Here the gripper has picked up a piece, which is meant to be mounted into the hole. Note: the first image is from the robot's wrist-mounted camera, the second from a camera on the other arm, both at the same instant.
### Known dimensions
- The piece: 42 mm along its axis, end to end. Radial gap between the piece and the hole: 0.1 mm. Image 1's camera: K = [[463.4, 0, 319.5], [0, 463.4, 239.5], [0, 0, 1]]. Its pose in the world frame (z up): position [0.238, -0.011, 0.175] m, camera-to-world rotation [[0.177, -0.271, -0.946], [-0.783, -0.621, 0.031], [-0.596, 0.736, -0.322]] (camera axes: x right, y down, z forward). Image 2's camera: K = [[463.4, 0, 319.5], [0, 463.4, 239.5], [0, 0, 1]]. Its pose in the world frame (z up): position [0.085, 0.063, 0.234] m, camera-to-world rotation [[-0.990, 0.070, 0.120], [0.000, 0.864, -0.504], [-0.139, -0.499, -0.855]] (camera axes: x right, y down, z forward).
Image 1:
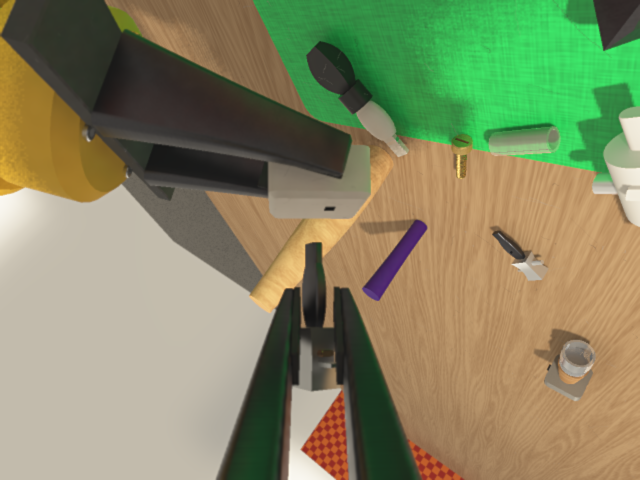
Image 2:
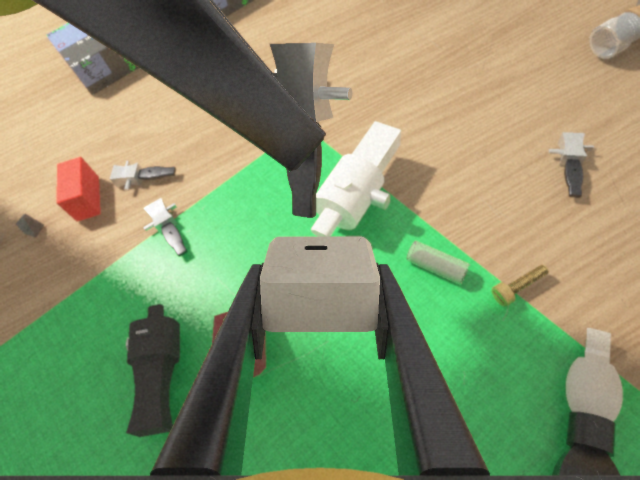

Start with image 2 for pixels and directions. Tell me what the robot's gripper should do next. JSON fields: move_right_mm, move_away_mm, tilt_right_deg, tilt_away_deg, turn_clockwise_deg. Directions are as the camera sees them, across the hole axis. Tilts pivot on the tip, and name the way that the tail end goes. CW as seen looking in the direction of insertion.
{"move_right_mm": 3.2, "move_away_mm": 5.5, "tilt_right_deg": 0, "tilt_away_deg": 0, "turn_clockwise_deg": -26}
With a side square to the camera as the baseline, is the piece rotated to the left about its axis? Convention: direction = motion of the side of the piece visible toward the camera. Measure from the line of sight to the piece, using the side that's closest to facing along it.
yes
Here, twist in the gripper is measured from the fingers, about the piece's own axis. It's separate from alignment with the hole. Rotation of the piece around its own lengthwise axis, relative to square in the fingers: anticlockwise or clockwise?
clockwise
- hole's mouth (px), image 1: [329, 208]
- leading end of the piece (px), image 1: [313, 243]
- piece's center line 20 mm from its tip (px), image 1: [314, 309]
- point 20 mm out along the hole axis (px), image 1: [330, 271]
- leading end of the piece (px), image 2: [304, 215]
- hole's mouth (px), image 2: [316, 247]
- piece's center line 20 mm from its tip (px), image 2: [303, 140]
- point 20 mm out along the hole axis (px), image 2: [315, 179]
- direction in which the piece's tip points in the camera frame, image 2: [0.00, 0.93, 0.36]
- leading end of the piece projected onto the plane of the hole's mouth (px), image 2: [304, 255]
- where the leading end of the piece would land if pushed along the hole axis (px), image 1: [313, 206]
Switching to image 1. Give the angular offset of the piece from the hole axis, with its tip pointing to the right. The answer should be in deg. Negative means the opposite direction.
-0.1
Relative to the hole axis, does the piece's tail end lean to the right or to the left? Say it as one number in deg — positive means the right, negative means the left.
0.1
